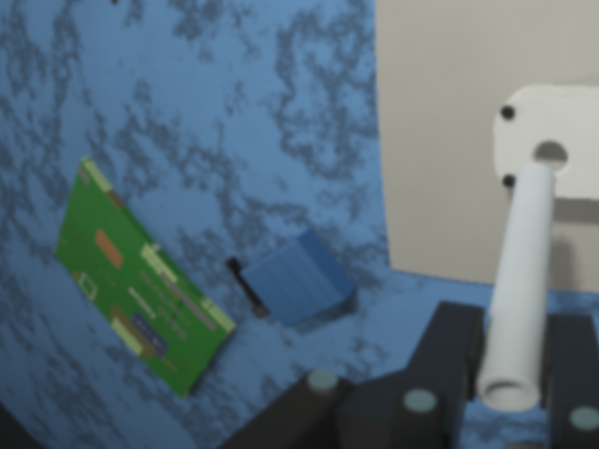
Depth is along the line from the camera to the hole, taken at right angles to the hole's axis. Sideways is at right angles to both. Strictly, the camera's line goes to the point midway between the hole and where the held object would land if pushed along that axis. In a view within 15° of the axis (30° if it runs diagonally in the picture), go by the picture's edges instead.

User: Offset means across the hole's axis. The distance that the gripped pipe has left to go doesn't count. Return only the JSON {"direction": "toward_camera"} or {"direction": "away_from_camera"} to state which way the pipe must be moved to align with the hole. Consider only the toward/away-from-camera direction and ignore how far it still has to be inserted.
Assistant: {"direction": "away_from_camera"}

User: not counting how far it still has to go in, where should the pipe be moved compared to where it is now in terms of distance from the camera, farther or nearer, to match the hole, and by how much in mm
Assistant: farther, 4.1 mm

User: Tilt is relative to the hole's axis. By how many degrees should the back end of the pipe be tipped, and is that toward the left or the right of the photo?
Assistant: 8°, toward the left.

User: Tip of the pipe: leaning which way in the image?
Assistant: Left

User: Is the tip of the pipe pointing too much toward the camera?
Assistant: Yes

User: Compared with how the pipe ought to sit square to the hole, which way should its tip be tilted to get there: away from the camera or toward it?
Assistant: Away from the camera

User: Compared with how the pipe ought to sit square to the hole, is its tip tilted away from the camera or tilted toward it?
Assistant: Toward it
